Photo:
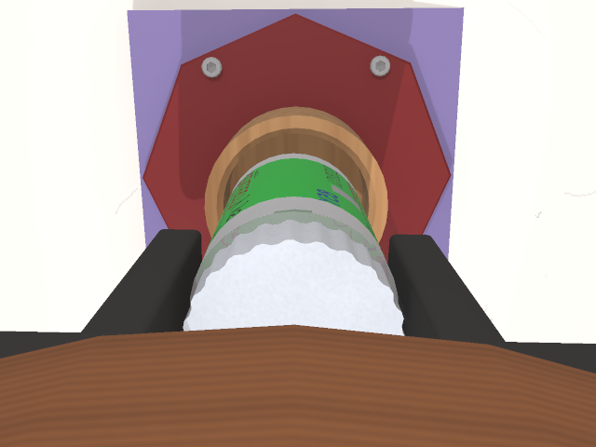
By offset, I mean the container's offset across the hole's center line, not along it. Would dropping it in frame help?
No
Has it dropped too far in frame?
Yes
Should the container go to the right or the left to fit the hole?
It should go to the right.
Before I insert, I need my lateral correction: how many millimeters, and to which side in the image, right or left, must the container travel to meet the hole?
1 mm, right
